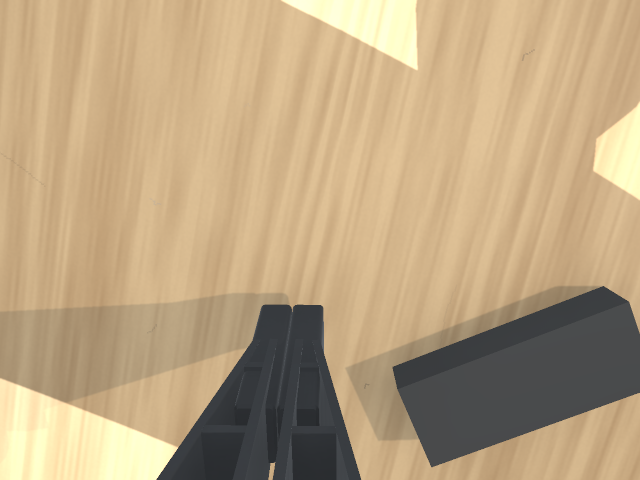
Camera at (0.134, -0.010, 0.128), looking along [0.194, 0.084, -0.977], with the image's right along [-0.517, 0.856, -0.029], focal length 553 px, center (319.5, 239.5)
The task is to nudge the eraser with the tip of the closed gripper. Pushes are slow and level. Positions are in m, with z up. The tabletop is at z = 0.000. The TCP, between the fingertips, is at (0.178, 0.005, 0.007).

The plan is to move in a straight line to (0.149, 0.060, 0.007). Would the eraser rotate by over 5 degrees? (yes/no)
yes

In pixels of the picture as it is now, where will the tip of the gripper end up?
(563, 342)
